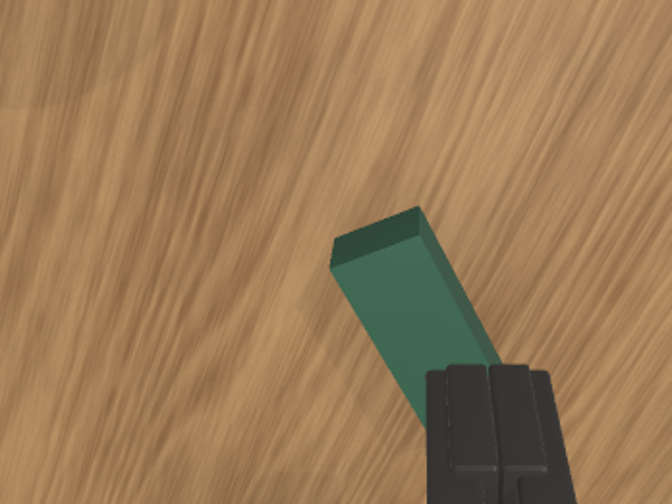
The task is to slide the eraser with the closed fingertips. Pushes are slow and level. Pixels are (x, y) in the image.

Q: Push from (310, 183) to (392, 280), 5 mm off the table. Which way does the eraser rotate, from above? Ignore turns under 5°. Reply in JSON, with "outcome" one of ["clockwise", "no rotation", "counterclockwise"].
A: {"outcome": "no rotation"}
